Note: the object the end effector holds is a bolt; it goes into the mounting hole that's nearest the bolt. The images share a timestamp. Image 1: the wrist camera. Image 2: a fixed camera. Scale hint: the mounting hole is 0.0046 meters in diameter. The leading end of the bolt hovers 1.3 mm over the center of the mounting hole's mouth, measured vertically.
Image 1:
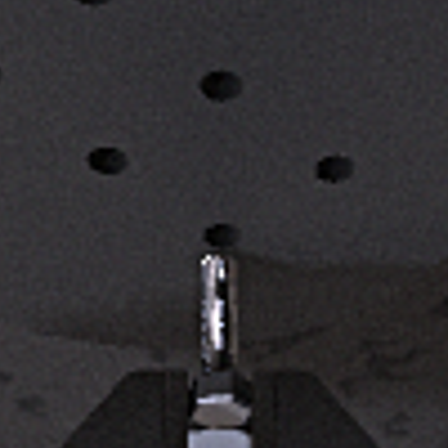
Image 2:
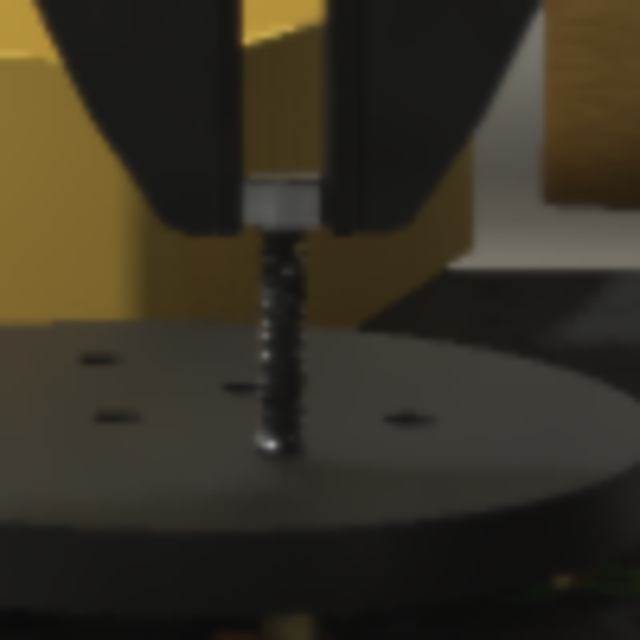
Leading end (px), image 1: (218, 264)
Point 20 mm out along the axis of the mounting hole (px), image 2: (282, 206)
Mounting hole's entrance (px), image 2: (282, 452)
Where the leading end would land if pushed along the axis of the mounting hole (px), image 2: (282, 462)

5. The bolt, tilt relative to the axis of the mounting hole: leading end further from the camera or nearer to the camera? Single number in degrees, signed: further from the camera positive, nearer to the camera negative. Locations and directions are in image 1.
3
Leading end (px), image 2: (282, 446)
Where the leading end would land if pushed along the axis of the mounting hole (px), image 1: (218, 255)
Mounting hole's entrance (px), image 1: (222, 236)

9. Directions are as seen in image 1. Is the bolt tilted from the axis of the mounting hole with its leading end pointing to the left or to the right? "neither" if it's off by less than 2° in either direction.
neither
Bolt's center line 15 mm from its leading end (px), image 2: (283, 258)

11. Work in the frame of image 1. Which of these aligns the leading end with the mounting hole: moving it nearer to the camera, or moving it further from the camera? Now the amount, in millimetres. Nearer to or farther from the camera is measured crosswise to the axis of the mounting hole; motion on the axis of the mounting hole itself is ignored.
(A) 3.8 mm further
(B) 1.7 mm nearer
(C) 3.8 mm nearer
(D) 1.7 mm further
C

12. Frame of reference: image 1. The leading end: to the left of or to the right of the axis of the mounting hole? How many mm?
Left, 0.5 mm

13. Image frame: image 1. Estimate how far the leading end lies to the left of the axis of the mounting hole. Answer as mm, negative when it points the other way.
0.5
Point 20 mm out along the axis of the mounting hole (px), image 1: (222, 380)
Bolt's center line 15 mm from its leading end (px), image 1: (220, 366)

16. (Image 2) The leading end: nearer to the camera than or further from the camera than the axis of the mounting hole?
Nearer
